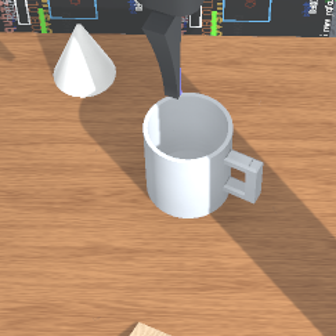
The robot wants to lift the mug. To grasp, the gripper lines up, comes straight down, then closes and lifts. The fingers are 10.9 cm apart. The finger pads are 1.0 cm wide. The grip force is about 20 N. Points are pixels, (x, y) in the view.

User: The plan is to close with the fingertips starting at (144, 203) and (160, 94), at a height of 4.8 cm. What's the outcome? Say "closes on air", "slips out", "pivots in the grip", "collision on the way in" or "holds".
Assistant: slips out
